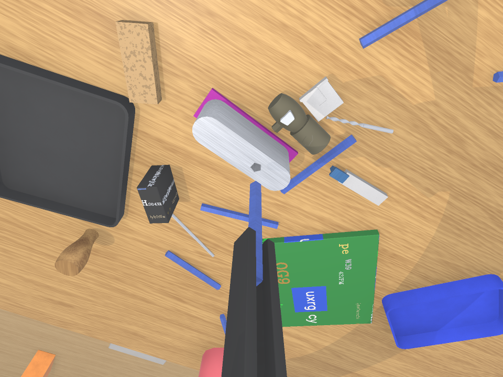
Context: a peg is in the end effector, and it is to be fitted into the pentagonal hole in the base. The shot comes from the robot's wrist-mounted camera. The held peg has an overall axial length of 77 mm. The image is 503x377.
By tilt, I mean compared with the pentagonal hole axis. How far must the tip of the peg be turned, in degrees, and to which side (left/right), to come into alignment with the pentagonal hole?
3 degrees, right
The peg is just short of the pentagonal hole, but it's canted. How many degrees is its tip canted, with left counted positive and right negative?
+3°
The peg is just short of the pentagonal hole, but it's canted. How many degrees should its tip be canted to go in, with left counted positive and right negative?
-3°
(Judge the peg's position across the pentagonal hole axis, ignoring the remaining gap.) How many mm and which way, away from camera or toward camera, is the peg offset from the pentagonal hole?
3.5 mm toward the camera.
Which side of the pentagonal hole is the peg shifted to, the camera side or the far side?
The camera side, 3.5 mm.
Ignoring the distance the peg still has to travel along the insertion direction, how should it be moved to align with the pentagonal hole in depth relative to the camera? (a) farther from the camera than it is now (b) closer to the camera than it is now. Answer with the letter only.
a
